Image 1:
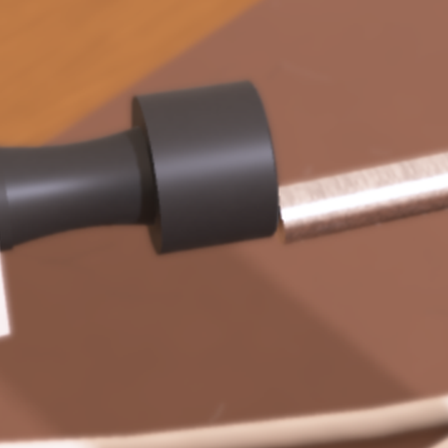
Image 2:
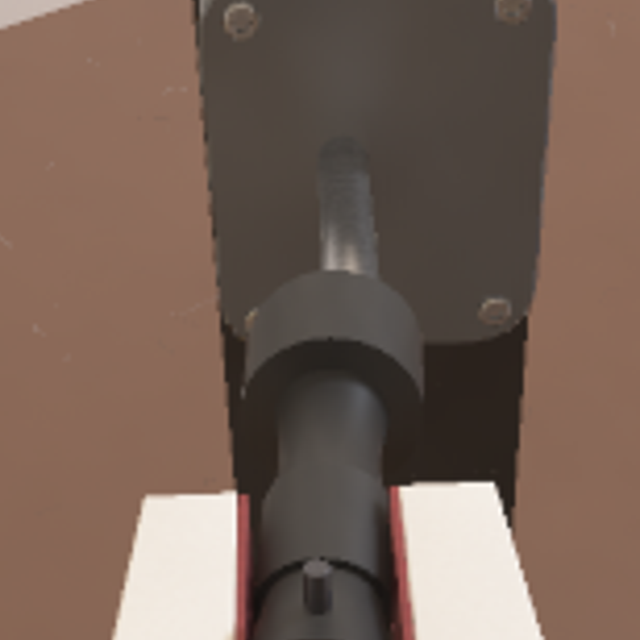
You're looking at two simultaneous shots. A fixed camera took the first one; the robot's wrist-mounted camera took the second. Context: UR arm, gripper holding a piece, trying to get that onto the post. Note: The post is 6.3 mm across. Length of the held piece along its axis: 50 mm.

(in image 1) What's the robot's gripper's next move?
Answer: Swing the piece's back end 3° toward the bottom of the picture, pivoting on its leading end. Move the piece 6 mm toward the bottom of the picture and 1 mm away from the viewer. Then guide it straight on.

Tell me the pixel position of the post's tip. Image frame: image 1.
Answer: [276, 217]

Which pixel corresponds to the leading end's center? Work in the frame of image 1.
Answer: [261, 158]

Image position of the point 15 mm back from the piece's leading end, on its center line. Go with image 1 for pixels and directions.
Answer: [121, 179]

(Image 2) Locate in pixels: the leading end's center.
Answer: [334, 346]

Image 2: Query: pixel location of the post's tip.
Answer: [360, 394]

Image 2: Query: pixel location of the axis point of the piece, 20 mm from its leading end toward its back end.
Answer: [329, 466]

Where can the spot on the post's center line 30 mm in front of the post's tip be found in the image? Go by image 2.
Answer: [375, 592]

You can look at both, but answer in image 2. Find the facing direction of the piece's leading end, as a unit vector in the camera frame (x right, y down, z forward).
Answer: [0.06, -0.68, 0.73]

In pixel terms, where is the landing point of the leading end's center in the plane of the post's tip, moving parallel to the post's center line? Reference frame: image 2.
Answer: [334, 343]

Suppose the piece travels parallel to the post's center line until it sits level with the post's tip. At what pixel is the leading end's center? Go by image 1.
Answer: [266, 157]

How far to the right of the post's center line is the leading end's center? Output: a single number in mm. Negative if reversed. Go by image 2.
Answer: -2

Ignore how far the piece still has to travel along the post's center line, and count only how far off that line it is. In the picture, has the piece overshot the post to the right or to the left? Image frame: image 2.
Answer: It has overshot to the left.
